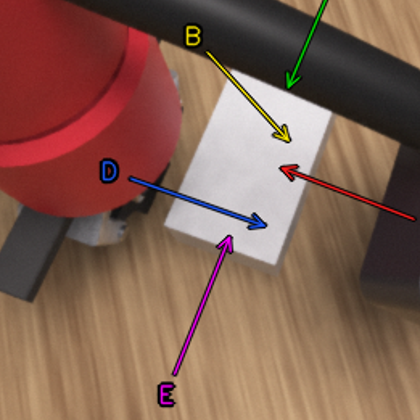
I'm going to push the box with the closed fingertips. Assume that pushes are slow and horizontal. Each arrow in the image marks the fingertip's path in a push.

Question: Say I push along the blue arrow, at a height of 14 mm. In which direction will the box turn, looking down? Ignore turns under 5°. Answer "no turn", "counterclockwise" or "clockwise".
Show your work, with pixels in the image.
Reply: The push goes from (130, 178) to (264, 225).
In the image, it goes mostly right.
The center of mass is at (259, 161).
The push's line passes below the center of mass.
Pushing right, below the center of mass, turns it counterclockwise.
Answer: counterclockwise
